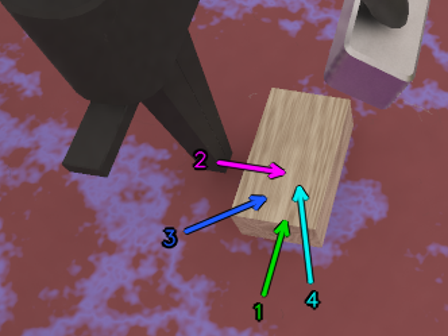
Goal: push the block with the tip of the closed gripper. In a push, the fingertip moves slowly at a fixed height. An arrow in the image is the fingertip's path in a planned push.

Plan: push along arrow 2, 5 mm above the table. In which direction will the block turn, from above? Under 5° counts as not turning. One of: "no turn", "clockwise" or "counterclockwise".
no turn
